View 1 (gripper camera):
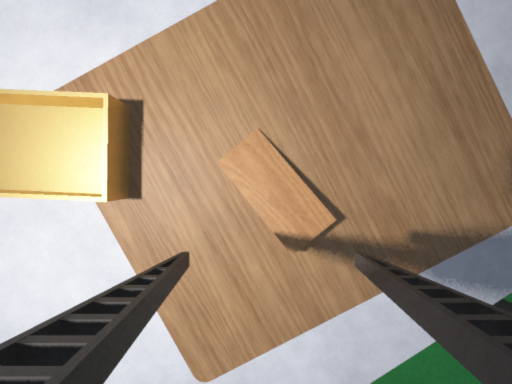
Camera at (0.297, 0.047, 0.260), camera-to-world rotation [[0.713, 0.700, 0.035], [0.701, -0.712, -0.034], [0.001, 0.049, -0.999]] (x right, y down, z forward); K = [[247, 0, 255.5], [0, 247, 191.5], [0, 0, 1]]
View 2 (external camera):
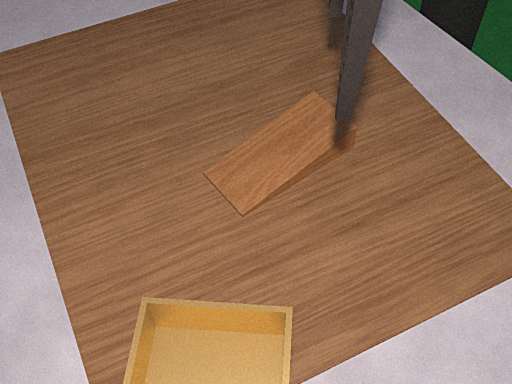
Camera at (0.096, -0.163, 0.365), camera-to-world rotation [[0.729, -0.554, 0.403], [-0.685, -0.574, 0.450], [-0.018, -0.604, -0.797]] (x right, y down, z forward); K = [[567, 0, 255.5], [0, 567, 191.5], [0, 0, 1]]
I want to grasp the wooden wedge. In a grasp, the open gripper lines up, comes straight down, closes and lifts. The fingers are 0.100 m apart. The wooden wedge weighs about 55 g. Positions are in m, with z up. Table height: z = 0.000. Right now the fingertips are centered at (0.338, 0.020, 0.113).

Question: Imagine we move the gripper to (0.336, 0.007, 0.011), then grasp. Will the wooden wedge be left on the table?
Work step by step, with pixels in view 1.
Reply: Open fingertips: (206, 235) and (304, 235)
Their height above the table: 0.011 m
Way in: a finger hits the wooden wedge at (312, 239).
Answer: Yes.
